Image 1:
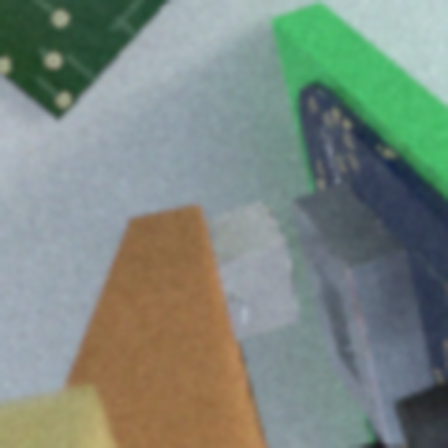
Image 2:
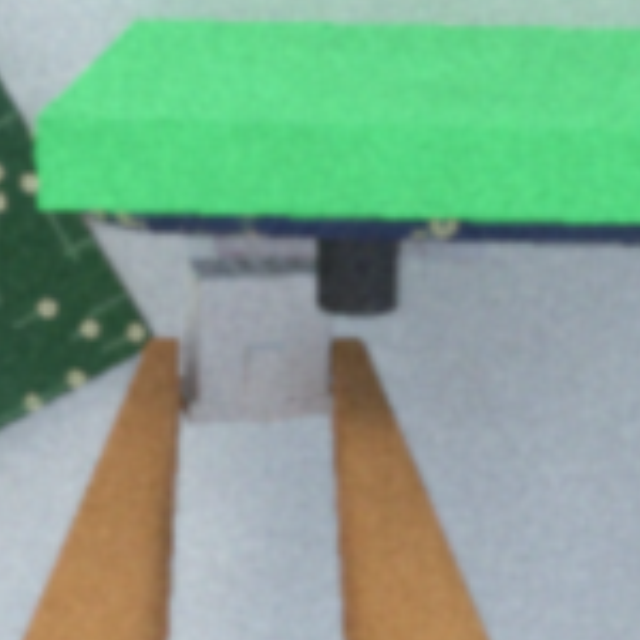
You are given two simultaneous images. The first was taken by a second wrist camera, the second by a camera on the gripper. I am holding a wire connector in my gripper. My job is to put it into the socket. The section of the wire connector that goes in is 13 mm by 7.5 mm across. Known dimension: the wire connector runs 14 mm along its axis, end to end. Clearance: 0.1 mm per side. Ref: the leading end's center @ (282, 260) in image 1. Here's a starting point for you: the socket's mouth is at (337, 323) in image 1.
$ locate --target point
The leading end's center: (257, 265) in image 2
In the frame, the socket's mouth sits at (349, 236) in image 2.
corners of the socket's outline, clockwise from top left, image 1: (313, 258), (338, 289), (361, 387), (337, 354)
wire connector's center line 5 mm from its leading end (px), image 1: (240, 274)
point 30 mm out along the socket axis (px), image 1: (85, 418)
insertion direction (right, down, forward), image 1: [0.93, -0.34, 0.13]
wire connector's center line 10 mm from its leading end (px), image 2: (255, 365)
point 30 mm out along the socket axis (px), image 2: (340, 539)
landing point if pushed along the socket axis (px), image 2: (258, 226)
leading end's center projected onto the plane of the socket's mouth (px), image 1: (313, 248)
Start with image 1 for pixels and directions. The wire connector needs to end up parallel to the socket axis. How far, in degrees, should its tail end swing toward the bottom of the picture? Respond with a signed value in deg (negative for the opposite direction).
1.2
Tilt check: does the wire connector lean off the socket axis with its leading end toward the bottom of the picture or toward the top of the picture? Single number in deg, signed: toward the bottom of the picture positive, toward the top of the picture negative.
1.2
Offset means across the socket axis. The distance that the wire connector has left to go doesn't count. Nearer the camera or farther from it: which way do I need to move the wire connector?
Farther from it.
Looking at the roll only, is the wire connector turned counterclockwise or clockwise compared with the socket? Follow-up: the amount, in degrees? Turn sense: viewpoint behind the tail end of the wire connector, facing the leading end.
clockwise, 16.1 degrees
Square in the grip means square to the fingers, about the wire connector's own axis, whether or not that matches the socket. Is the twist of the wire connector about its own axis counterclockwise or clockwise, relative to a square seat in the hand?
clockwise
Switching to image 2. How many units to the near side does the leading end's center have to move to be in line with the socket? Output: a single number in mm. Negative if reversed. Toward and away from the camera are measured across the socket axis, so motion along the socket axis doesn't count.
3.1
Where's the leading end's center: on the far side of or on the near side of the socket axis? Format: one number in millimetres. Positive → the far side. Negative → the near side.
3.1
